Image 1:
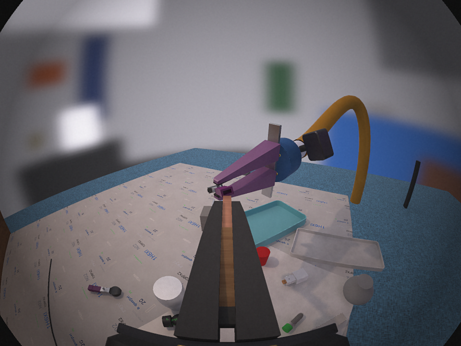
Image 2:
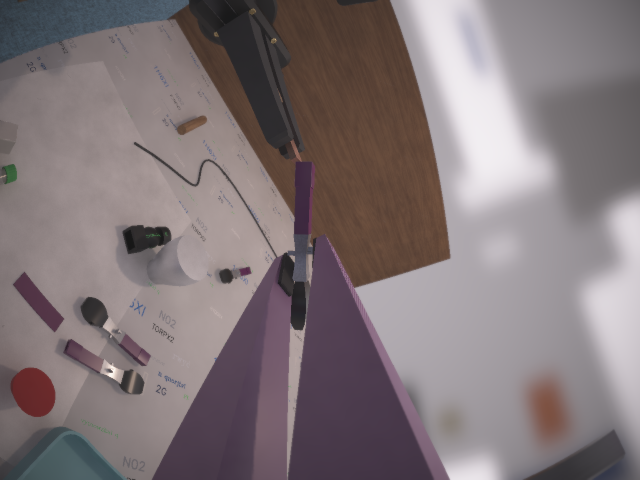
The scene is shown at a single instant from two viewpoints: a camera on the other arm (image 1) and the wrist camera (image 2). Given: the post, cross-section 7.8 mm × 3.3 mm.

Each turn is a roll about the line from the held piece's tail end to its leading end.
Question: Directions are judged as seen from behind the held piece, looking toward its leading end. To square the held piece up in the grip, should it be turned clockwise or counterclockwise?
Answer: counterclockwise

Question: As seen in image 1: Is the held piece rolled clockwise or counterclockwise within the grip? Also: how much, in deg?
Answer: counterclockwise, 9°
